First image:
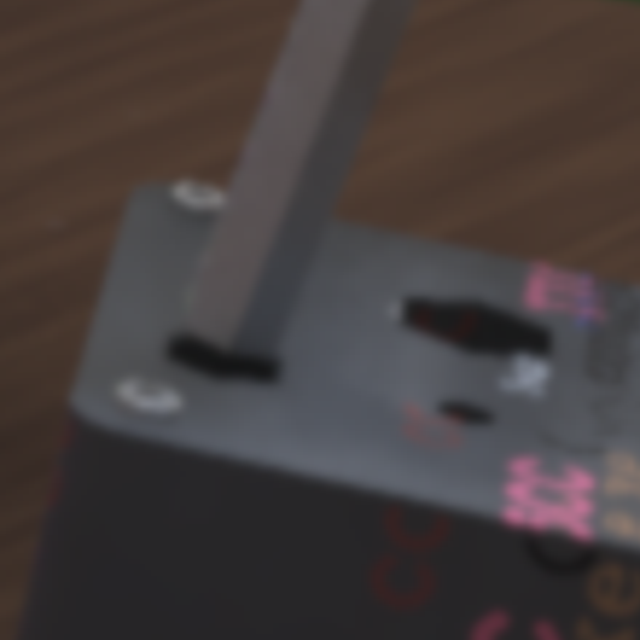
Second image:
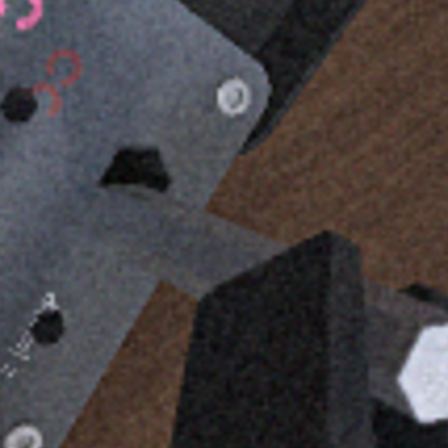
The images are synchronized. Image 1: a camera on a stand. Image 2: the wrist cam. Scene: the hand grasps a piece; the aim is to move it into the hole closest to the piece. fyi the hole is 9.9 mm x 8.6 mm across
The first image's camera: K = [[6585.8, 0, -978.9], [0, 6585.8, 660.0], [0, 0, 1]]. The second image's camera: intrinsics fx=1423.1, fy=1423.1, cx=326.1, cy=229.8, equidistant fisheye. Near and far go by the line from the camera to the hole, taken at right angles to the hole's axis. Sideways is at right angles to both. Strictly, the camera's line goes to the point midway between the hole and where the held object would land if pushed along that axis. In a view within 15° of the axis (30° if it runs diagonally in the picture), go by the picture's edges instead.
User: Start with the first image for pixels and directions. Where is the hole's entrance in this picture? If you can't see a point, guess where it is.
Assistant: [222, 358]
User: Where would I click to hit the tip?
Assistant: [228, 332]
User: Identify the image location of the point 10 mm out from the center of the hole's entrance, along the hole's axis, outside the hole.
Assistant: [251, 237]
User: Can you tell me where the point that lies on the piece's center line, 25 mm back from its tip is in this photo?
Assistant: [344, 39]
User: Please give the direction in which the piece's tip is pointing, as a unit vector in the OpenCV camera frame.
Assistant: [-0.27, 0.86, 0.43]
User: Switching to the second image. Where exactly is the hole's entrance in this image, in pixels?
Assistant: [136, 182]
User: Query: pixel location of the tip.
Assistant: [120, 214]
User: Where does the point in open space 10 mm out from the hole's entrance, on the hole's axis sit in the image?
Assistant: [175, 202]
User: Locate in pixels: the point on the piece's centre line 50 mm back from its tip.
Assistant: [314, 308]
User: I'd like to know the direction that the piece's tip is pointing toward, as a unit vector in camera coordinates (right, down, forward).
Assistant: [-0.48, -0.18, 0.86]
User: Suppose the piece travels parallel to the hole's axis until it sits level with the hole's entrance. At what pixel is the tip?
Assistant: [117, 213]
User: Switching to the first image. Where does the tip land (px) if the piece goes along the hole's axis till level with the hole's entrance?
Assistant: [226, 340]
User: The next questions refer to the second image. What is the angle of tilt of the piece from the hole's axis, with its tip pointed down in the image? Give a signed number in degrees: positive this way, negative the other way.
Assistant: 1
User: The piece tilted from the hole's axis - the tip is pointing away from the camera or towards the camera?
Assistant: away
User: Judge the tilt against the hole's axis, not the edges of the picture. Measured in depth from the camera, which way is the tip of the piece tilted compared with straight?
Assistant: Away from the camera
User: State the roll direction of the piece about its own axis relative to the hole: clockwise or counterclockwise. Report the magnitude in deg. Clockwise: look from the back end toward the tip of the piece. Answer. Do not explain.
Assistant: counterclockwise, 5 degrees
